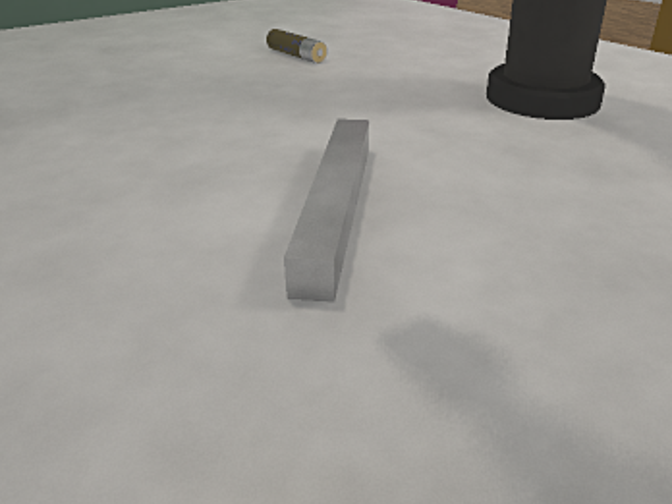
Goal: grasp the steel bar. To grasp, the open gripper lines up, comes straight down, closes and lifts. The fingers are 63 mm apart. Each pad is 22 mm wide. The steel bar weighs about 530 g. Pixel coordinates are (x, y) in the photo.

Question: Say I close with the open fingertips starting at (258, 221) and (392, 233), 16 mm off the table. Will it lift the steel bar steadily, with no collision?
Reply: Yes.
